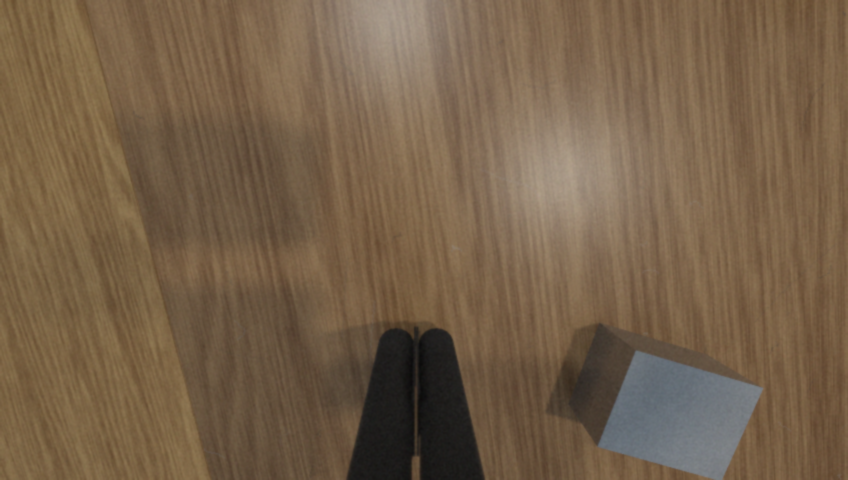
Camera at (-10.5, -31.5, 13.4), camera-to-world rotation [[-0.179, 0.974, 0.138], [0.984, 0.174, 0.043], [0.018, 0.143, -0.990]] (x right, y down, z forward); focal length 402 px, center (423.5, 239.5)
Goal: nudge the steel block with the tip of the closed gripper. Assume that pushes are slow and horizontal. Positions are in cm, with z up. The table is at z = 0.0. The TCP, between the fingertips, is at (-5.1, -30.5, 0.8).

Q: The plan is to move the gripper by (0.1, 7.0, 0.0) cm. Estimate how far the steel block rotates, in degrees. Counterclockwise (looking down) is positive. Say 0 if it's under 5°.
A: 0
